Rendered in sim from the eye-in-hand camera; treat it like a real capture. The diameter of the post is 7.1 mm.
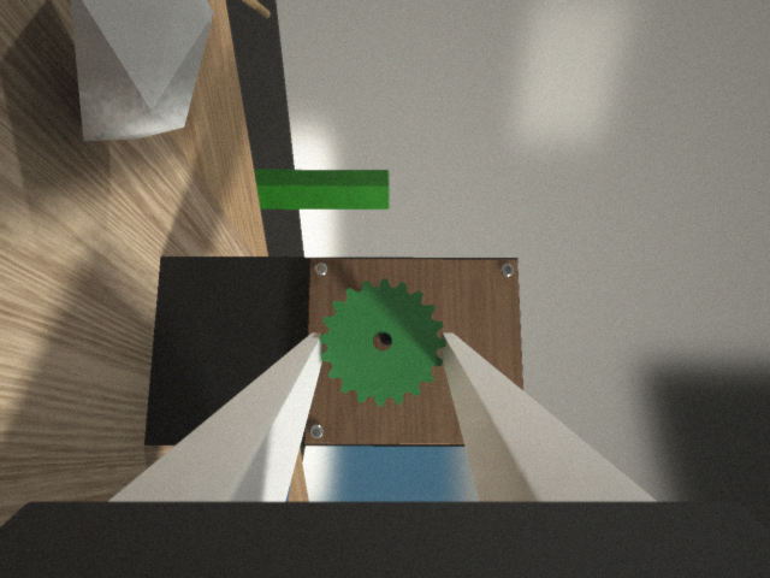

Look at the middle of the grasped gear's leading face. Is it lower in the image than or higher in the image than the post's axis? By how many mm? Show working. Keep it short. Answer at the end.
Leading end at (382, 342), post at (388, 335)
Gap along the axis ≈ 1.5 mm
Pushed straight on, it lands at (382, 342)
Its miss has a component of 6.6 px toward the bottom of the picture
Scale that way ≈ 2.49 px/mm
Offset = 6.6 / 2.49 = 2.7 mm
Answer: lower, 2.7 mm
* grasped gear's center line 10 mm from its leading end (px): (382, 341)
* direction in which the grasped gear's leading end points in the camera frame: [0.00, 0.15, 0.99]
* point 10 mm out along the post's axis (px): (388, 334)
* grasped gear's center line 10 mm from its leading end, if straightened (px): (382, 341)
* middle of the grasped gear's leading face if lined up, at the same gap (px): (388, 335)
